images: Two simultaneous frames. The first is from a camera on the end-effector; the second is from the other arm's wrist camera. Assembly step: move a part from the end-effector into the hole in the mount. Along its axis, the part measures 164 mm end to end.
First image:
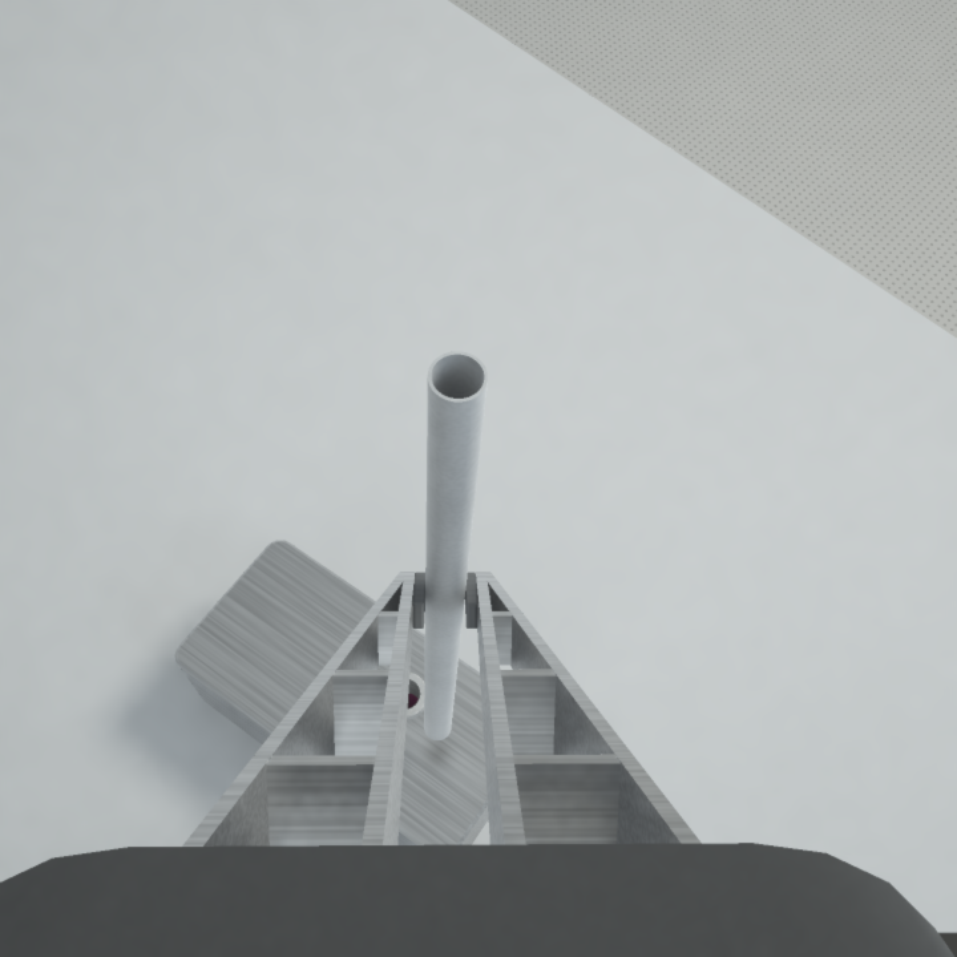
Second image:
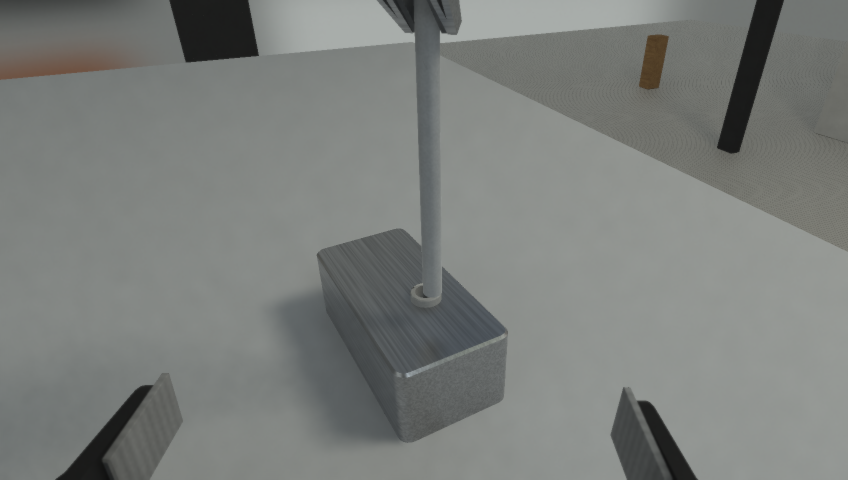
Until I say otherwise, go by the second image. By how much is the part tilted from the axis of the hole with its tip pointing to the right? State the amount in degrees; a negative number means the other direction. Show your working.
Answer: Tip at (432, 291)
50 mm back along its center line: (429, 167)
If it were straight, that would be at (428, 165)
The difference has a component of 1.7 px to the right
At about 3.11 px/mm, that's 1.7 / 3.11 = 0.5 mm
Its top leans asin(0.5 / 50) = 1° that way, so its tip points to the left
Answer: -1

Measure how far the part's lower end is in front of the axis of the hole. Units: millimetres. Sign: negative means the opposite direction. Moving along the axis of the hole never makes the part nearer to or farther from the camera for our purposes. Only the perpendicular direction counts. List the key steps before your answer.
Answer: The second image: tip at (432, 291), hole at (425, 291)
The first image: tip at (437, 727), hole at (404, 693)
Let g be the gap along the axis, d the offset away from the second image's camera, and s the offset to the right in the second image
s ≈ 2.6 mm
In the second image it looks -0.2 mm out along the axis: 0.81 g + 0.59 d = -0.2
In the first image it looks -9.5 mm out along the axis: 0.29 g + 0.9 d + 0.33 s = -9.5
Solving: g = 10.6 mm, d = -14.9 mm
Answer: 14.9

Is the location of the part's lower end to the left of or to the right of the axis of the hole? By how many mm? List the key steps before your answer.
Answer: Tip at (432, 291), hole at (425, 291)
Gap along the axis ≈ 10.6 mm
Pushed straight in, it lands at (433, 314)
Its miss has a component of 6.6 px to the right
Scale that way ≈ 2.52 px/mm
Offset = 6.6 / 2.52 = 2.6 mm
Answer: 2.6 mm right

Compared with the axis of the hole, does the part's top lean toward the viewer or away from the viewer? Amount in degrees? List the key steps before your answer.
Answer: If it were straight, the part would be seen about 54° from end-on
It's seen about 53° from end-on
Its top leans 54 - 53 = 1° toward the viewer, so its tip points away from the viewer
Answer: 1° toward
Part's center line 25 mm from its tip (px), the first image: (439, 700)
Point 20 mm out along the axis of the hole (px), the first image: (401, 671)
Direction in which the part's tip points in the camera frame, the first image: [-0.05, 0.47, 0.88]
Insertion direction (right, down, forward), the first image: [-0.03, 0.48, 0.88]
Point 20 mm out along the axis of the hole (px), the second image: (423, 249)
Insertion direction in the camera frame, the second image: [0.04, 0.86, 0.50]
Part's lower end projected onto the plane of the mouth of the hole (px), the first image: (437, 737)

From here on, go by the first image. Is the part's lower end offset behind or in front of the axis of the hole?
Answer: In front

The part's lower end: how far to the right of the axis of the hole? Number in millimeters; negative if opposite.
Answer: 8.2

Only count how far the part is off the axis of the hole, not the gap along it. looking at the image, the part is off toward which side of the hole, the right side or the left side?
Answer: the right side
